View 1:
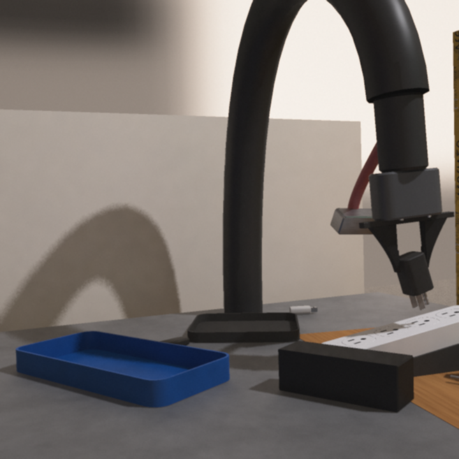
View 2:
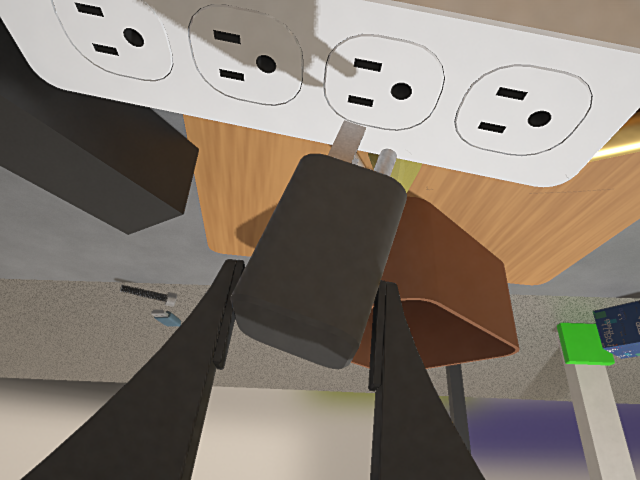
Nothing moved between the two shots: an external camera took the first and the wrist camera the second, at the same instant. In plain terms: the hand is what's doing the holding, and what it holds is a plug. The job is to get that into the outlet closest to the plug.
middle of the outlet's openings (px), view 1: (422,322)
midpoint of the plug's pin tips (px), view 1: (422,306)
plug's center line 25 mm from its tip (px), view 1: (416,285)
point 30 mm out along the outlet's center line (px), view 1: (418,295)
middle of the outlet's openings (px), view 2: (381,87)
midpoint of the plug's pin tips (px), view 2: (369,147)
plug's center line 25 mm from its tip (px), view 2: (340,216)
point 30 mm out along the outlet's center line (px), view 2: (366,165)
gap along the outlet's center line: 18.3 mm
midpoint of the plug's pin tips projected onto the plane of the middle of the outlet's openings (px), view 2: (377,102)
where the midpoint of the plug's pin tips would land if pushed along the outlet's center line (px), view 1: (425,323)
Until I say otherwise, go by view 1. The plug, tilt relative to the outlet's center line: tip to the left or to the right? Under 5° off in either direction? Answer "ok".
right
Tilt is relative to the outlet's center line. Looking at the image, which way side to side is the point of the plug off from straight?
Right
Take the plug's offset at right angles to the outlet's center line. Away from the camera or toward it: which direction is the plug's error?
Toward the camera.
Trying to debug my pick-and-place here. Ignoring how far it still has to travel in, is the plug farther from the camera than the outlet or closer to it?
Closer
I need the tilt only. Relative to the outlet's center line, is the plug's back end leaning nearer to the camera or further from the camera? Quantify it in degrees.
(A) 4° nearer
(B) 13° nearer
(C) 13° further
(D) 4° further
A
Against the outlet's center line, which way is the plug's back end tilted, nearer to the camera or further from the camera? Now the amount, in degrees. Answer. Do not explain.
4° nearer
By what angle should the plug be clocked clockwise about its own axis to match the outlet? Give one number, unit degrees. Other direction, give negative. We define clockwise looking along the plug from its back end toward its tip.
0
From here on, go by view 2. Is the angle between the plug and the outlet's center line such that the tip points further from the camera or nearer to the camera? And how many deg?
1° further
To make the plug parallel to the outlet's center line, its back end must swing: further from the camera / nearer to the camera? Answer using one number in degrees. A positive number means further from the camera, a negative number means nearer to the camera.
1
